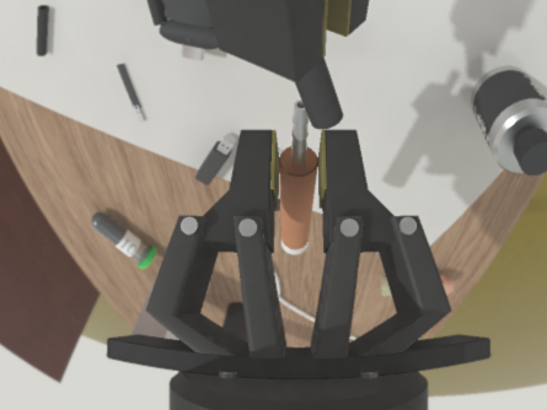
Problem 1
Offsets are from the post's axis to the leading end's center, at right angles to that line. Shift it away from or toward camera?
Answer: Away
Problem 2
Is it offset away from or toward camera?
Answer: Toward
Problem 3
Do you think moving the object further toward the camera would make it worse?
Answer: Yes
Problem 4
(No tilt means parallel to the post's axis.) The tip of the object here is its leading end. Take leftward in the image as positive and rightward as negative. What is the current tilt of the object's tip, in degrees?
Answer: -22°
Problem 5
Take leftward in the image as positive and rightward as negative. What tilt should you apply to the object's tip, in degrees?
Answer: 22°
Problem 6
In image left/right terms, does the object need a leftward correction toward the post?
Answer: Yes
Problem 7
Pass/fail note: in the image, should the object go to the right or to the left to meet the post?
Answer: To the left
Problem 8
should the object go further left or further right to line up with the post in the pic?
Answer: further left
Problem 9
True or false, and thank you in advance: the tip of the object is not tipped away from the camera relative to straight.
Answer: True
